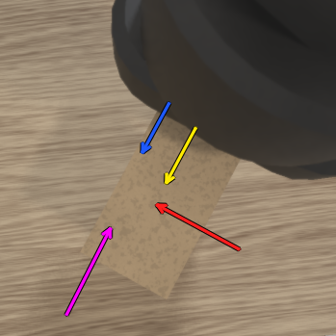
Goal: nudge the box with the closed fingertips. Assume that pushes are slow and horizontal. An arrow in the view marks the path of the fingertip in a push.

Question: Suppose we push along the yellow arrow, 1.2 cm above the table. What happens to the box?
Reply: It slides along with almost no turn.
